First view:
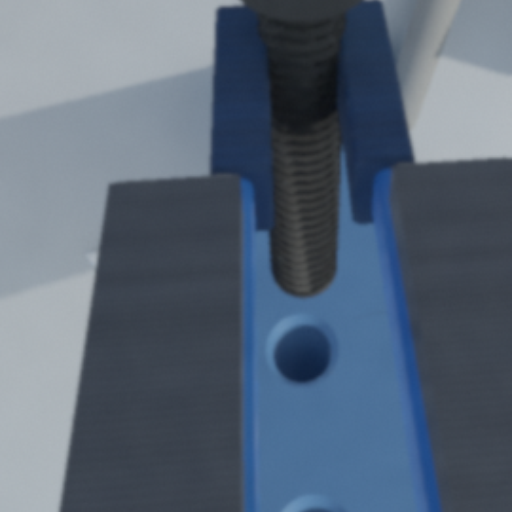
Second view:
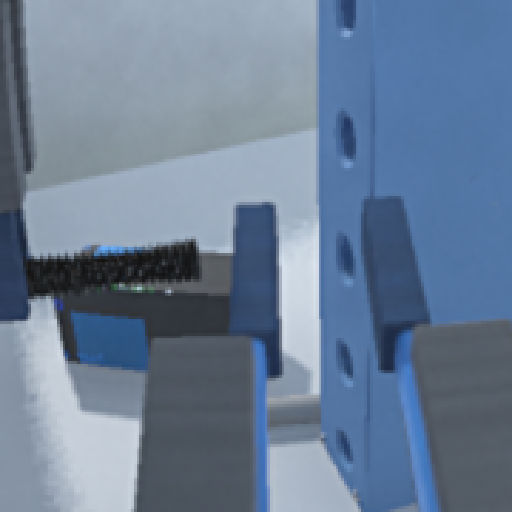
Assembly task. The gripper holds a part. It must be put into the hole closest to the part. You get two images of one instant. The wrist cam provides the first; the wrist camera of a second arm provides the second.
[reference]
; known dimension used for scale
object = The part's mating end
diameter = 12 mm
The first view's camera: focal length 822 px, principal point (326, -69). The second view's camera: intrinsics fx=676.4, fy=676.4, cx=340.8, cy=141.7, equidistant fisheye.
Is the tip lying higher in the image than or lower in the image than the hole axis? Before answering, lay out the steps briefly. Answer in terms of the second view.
Tip at (198, 259), hole at (344, 259)
Gap along the axis ≈ 40.5 mm
Pushed straight in, it lands at (344, 239)
Its miss has a component of 19.0 px toward the top of the picture
Scale that way ≈ 3.61 px/mm
Offset = 19.0 / 3.61 = 5.3 mm
So: Higher
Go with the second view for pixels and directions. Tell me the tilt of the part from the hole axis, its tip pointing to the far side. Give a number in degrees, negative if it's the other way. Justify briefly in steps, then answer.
If it were straight, the part would be seen about 83° from end-on
It's seen about 83° from end-on
Its back end leans 83 - 83 = 0°
So: 0
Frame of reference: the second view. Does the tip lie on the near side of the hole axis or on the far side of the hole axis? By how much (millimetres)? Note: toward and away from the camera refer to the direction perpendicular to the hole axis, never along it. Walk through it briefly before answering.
The second view: tip at (198, 259), hole at (344, 259)
The first view: tip at (304, 268), hole at (302, 349)
Let g be the gap along the axis, d the offset away from the second view's camera, and s the offset downward in the second view
s ≈ -5.3 mm
In the second view it looks 37.6 mm out along the axis: 0.95 g + 0.32 d = 37.6
In the first view it looks 0.4 mm across the axis (right is positive): 0.88 d - 0.47 s = 0.4
Solving: g = 40.4 mm, d = -2.4 mm
So: Near side, 2.4 mm
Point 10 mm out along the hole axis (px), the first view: (302, 324)
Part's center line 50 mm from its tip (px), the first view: (302, 66)
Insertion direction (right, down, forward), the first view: [-0.02, 0.80, 0.60]
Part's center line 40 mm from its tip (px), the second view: (45, 276)
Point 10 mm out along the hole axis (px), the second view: (310, 264)
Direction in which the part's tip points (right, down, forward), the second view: [0.94, -0.09, 0.34]
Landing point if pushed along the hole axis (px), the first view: (304, 377)
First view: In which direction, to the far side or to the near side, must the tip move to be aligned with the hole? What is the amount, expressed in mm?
Far side, 5.8 mm
